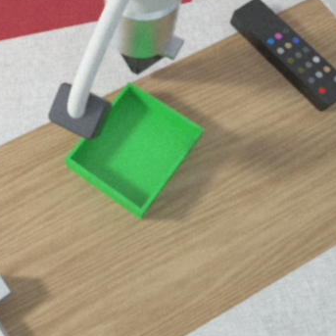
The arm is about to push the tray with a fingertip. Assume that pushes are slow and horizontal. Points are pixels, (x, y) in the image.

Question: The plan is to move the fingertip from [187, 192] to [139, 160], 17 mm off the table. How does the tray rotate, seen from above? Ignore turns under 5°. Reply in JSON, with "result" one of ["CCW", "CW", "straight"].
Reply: {"result": "CW"}
